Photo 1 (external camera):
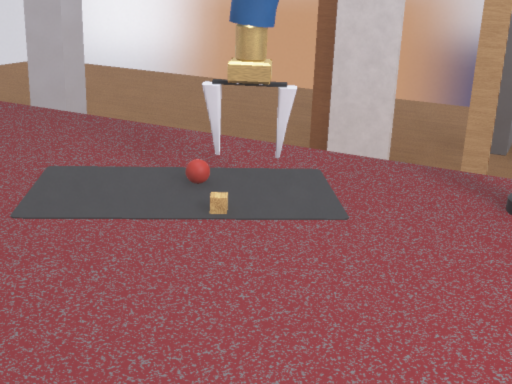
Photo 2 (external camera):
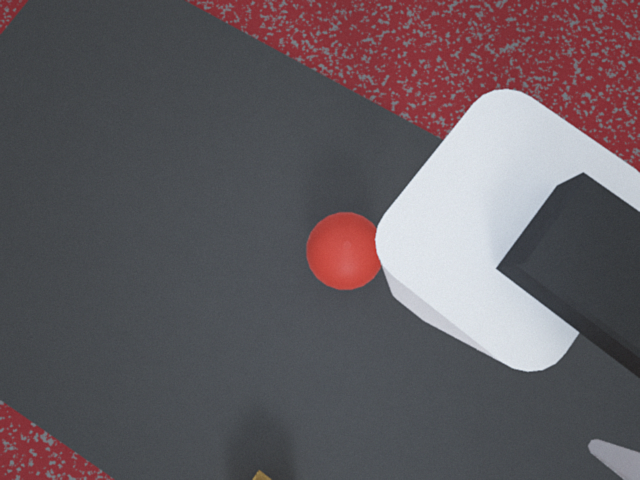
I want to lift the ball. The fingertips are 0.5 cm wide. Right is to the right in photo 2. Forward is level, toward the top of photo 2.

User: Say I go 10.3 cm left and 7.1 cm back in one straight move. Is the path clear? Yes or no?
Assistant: Yes
